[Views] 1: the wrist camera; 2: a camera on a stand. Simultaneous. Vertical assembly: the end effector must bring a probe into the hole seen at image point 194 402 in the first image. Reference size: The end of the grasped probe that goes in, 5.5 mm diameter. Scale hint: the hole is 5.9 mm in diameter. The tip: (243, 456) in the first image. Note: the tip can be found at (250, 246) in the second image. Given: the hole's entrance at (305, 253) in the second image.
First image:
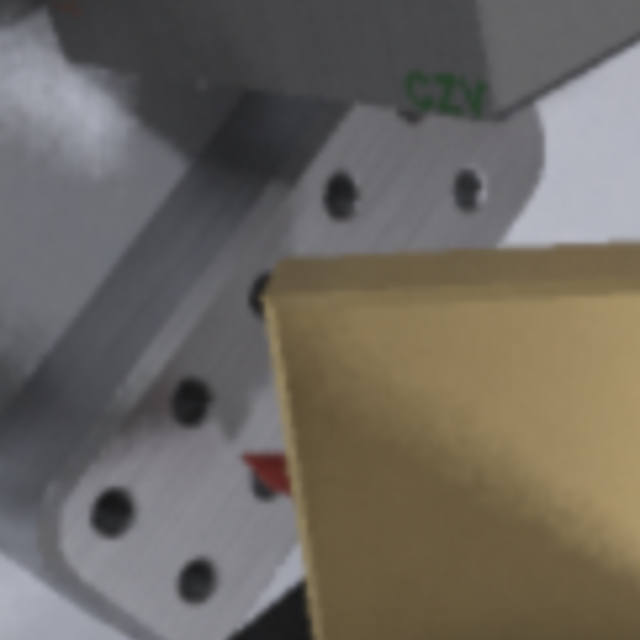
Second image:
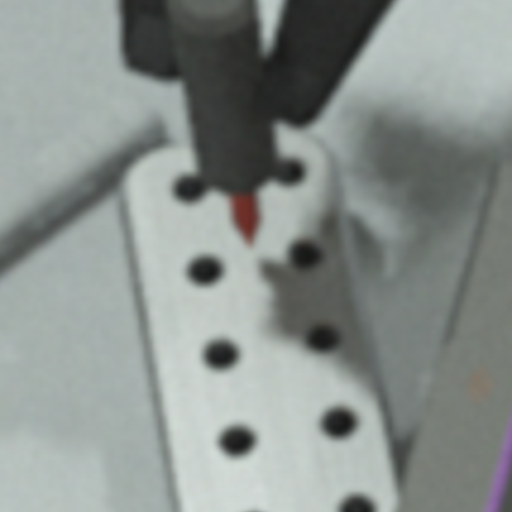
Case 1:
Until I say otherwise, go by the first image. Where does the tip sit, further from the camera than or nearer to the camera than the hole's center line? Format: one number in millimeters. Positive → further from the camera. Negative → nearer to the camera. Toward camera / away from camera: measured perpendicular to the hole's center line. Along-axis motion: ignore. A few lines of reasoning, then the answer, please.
The first image: tip at (243, 456), hole at (194, 402)
The second image: tip at (250, 246), hole at (305, 253)
Let g be the gap along the axis, d the offset away from the first image's camera, and s the offset downward in the first image
s ≈ 4.3 mm
In the first image it looks 8.1 mm out along the axis: 0.62 g + 0.78 d - 0.02 s = 8.1
In the second image it looks 2.3 mm out along the axis: 0.56 g - 0.32 d + 0.77 s = 2.3
Solving: g = 2.9 mm, d = 8.2 mm
Final answer: 8.2
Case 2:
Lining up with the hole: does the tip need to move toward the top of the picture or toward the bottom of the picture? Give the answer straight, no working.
Up
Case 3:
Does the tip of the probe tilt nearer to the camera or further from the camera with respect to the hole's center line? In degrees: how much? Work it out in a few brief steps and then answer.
Tip at (243, 456)
10 mm back along its center line: (292, 475)
If it were straight, that would be at (292, 475)
The difference has a component of 0.0 px further from the camera
At about 5.83 px/mm, that's 0.0 / 5.83 = 0.0 mm
Its tail end leans asin(0.0 / 10) = 0° that way
Final answer: 0°
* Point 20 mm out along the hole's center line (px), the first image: (296, 439)
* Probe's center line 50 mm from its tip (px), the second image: (224, 73)
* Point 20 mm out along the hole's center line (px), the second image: (296, 187)
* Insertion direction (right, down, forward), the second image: [0.00, 0.48, 0.88]
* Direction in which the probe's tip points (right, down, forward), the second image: [0.00, 0.48, 0.88]
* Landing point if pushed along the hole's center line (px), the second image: (252, 255)
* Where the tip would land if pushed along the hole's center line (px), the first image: (229, 451)
